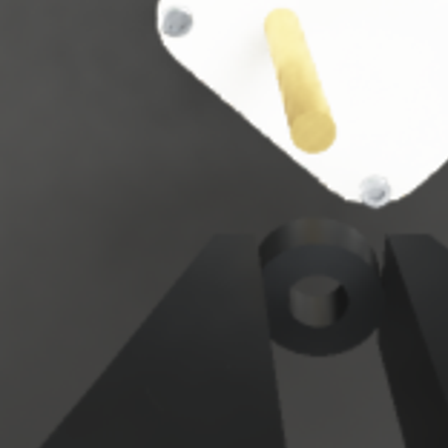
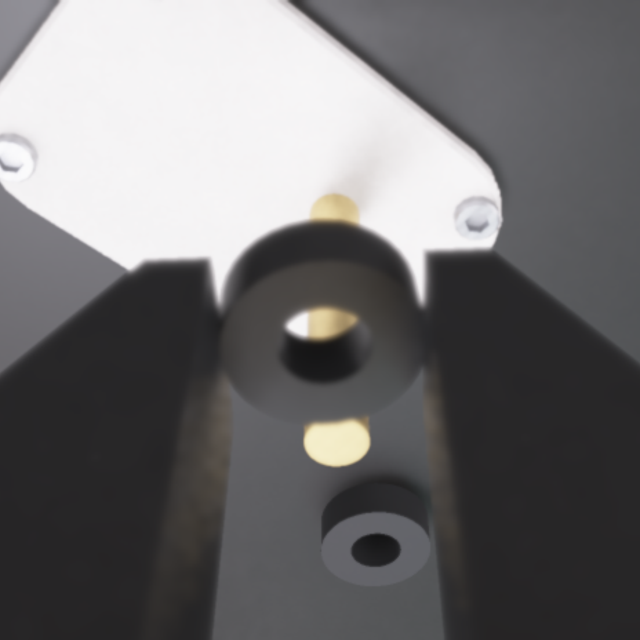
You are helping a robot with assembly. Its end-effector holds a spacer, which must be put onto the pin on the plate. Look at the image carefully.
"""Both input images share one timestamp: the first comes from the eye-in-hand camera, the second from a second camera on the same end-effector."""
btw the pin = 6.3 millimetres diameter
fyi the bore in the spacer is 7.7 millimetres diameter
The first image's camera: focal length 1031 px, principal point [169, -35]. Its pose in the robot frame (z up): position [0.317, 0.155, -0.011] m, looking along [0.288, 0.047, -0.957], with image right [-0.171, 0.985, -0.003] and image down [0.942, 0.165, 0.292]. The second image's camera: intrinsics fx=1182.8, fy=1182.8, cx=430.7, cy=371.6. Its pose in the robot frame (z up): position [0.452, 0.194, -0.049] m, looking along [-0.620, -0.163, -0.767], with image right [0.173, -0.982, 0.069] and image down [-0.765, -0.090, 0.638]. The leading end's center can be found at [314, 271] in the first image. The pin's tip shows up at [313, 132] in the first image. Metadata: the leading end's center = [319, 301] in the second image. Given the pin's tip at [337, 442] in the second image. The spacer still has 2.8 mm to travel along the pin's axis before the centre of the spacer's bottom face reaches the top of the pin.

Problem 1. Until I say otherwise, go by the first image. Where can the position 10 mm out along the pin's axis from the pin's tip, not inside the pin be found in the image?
[324, 169]
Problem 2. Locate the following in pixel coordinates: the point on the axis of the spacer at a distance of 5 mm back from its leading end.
[317, 294]
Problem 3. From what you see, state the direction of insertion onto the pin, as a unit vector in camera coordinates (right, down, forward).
[0.00, -0.29, 0.96]
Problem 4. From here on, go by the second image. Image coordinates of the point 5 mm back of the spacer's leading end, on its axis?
[324, 336]
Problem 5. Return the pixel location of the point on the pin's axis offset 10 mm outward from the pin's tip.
[338, 517]
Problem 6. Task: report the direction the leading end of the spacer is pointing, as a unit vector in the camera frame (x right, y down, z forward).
[-0.14, -0.63, 0.77]
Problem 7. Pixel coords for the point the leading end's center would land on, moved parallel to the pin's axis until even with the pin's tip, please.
[320, 282]
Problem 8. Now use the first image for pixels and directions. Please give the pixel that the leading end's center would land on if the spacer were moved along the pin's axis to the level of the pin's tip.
[312, 259]
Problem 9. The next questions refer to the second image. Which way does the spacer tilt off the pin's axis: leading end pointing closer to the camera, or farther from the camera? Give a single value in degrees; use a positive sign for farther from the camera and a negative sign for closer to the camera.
1
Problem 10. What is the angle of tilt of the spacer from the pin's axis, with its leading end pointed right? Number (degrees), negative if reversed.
-4
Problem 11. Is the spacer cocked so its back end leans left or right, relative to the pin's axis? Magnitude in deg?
4° right
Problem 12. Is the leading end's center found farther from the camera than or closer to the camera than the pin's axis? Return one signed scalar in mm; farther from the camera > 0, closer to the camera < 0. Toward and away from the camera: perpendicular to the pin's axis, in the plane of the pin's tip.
-19.0
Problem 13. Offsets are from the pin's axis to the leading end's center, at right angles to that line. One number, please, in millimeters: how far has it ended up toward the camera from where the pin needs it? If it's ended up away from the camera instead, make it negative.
+19.0 mm
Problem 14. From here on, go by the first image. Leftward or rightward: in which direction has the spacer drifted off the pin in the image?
Leftward
